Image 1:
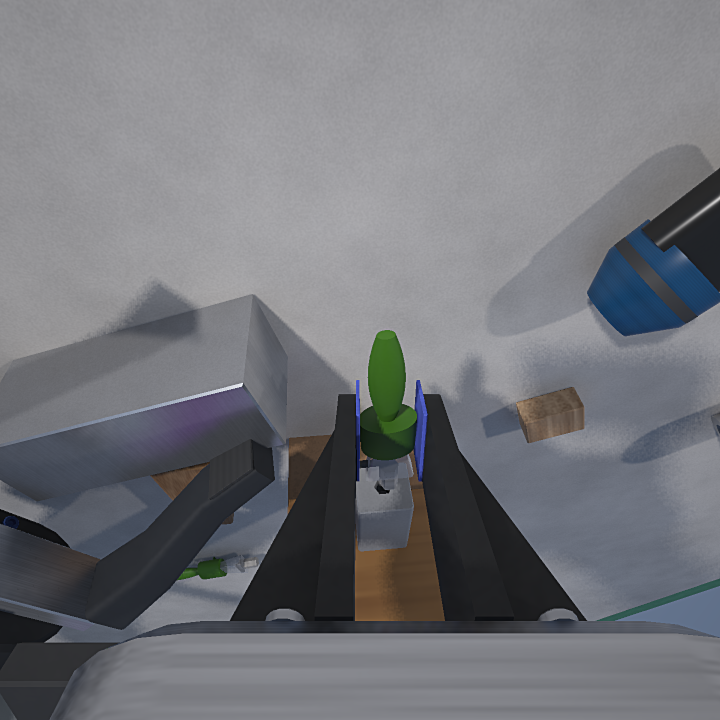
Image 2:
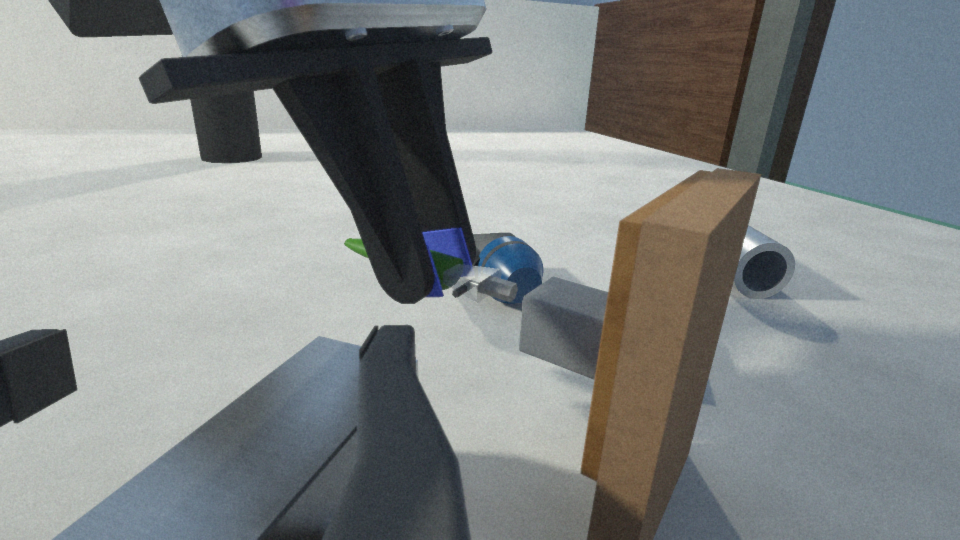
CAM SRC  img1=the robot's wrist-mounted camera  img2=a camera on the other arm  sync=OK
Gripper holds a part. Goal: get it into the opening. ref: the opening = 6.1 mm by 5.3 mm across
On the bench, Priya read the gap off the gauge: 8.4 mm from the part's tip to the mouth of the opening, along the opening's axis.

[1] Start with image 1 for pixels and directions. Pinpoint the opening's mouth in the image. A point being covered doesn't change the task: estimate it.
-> (383, 486)
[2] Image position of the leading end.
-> (388, 482)
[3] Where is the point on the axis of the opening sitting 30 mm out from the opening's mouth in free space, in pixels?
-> (386, 434)
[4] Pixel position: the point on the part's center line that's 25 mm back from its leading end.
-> (388, 439)
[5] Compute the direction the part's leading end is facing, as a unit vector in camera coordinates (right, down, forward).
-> [0.06, 0.68, 0.73]
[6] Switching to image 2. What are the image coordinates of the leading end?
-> (513, 292)
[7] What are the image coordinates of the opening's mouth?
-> (536, 312)
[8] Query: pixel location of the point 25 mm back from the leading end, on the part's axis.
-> (443, 271)
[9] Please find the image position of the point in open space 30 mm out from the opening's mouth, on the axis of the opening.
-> (451, 284)
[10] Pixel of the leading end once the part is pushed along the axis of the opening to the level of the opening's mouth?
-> (538, 300)
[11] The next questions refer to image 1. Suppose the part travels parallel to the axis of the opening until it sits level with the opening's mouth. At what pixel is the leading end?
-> (387, 495)
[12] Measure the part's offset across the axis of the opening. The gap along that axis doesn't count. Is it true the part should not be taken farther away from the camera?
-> No
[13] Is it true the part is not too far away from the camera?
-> Yes
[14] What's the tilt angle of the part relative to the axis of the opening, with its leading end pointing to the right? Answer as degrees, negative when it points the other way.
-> +3
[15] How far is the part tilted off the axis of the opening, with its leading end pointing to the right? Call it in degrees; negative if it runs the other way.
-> +3
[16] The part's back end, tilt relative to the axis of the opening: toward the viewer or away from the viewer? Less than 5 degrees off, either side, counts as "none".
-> none
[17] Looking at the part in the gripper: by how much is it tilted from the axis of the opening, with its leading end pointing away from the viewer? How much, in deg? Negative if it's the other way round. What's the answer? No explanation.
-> +2
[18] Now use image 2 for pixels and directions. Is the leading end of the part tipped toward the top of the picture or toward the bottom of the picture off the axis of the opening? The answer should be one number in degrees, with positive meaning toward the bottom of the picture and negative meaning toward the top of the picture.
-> -1
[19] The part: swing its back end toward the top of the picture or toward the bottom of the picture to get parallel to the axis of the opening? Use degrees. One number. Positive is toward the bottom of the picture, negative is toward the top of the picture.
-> -1
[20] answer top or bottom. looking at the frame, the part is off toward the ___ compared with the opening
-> top
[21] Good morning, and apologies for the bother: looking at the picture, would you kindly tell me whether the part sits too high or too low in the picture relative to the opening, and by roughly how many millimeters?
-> Too high, by 3 mm
